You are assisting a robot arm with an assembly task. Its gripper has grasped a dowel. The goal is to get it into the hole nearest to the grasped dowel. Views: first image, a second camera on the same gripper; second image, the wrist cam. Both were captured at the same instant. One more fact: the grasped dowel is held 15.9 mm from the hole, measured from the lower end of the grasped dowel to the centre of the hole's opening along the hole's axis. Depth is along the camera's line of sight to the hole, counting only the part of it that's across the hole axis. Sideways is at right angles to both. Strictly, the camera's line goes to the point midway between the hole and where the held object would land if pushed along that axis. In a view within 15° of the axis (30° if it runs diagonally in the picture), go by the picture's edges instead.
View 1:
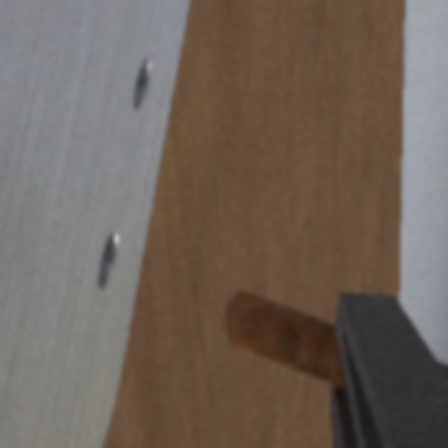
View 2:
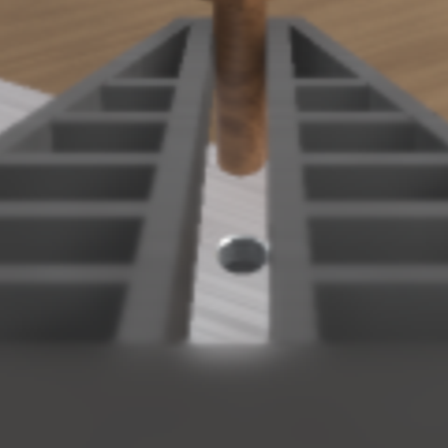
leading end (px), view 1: (229, 314)
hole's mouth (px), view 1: (108, 259)
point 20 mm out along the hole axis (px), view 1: (268, 314)
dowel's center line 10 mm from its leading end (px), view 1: (313, 346)
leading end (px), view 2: (241, 163)
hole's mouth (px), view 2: (242, 254)
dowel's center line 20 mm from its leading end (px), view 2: (239, 19)
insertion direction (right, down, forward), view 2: [0.00, 0.86, 0.51]
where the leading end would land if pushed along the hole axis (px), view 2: (242, 268)
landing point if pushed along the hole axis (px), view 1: (101, 270)
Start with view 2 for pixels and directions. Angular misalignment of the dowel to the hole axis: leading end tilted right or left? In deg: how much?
0 degrees
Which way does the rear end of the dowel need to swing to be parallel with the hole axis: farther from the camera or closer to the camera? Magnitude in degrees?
farther, 2 degrees
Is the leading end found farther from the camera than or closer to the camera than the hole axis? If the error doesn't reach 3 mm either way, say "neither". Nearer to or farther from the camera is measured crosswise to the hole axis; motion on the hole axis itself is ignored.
neither
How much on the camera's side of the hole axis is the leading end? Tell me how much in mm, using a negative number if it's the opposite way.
2
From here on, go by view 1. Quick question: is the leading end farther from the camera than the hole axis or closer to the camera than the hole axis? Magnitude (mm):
closer, 2 mm
